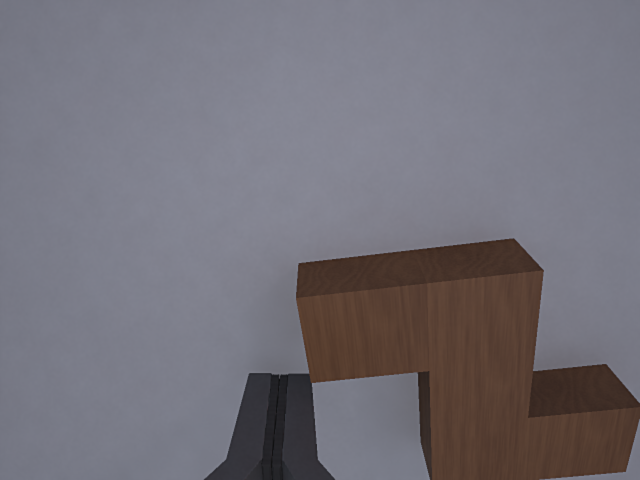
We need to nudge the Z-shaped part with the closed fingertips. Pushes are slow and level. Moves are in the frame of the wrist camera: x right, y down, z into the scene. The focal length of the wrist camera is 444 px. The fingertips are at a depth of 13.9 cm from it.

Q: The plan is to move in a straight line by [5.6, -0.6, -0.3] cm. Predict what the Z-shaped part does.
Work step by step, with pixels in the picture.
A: The push goes from [280, 384] to [462, 366].
In the picture, it goes mostly right.
The center of mass is at [470, 372]. Projected to the push's height, it's at [466, 364].
The push's line passes through the center of mass.
Pushing right, through the center of mass, slides it with almost no turn.
Answer: It slides along with almost no turn.
